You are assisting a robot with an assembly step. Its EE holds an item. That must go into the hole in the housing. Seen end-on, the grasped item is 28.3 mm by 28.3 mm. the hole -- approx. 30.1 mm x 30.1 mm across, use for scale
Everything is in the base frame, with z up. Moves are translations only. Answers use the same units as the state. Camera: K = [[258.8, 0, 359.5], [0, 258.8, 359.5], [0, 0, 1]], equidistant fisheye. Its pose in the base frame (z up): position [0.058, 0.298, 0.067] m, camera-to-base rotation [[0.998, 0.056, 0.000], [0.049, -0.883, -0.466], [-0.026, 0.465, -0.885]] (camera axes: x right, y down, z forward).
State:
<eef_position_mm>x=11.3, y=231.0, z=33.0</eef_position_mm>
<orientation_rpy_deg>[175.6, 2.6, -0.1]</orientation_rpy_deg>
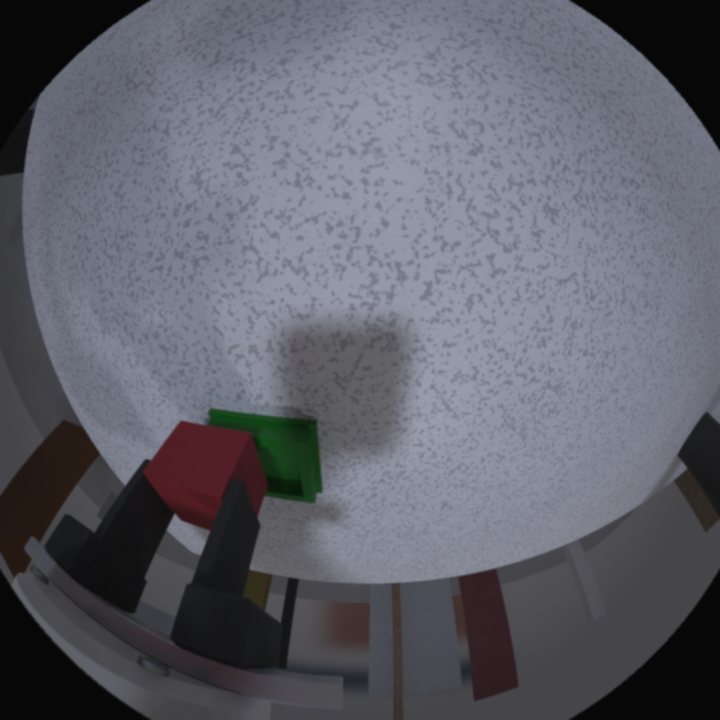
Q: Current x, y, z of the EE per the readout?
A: x=11.3, y=231.0, z=33.0
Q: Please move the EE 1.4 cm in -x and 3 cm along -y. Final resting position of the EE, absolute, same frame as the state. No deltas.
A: x=-2.7, y=201.0, z=33.0
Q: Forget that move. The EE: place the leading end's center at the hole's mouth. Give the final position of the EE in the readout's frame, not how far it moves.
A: x=22.5, y=219.0, z=28.4
